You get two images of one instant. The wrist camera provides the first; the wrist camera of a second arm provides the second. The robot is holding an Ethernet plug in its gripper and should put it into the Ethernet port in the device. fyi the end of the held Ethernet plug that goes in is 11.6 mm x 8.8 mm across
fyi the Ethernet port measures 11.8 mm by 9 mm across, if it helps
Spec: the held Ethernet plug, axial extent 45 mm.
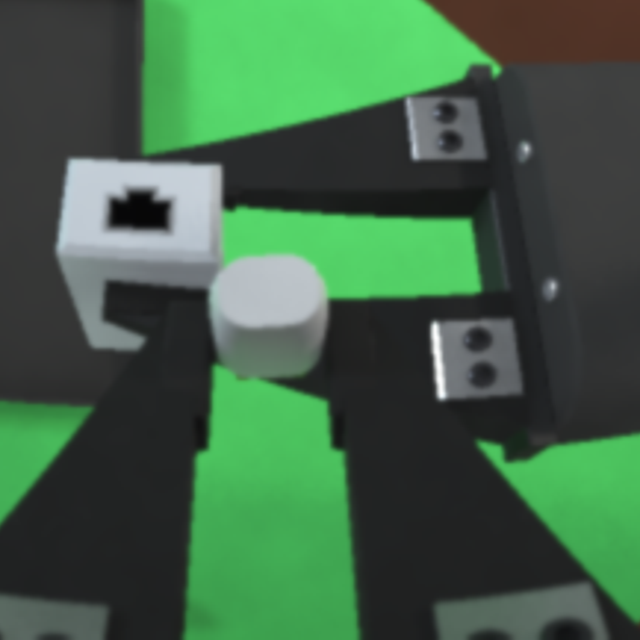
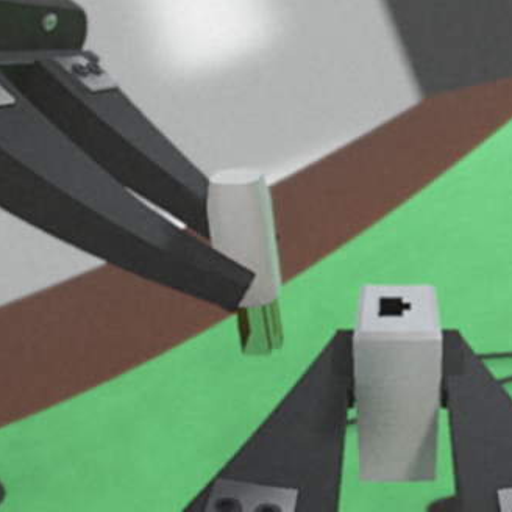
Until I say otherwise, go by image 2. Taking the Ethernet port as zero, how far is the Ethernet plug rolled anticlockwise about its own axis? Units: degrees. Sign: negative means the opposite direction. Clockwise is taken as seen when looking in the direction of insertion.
3.7

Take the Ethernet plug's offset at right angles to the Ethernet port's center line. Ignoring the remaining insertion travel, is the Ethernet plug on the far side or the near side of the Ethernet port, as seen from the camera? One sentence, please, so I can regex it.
It is on the near side.

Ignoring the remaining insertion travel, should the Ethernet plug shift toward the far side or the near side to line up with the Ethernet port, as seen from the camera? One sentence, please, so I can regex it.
It should shift toward the far side.

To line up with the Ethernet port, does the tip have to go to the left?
no

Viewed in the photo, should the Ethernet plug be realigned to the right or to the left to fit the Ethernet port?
Right

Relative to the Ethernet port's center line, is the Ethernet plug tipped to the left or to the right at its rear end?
left

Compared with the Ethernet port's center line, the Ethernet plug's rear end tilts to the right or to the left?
left

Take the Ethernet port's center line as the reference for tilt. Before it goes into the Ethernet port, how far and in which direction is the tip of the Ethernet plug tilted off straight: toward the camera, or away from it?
1.9° toward the camera
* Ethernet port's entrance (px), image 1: (139, 214)
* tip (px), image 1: (269, 361)
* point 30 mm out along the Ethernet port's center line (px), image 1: (126, 140)
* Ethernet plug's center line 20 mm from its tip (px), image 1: (269, 334)
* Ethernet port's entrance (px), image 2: (390, 306)
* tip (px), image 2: (260, 343)
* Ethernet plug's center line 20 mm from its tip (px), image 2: (249, 274)
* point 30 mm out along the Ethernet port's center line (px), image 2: (390, 211)
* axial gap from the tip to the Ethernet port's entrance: 1 mm
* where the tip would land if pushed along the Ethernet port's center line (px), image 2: (260, 346)
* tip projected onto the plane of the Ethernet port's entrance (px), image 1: (269, 363)
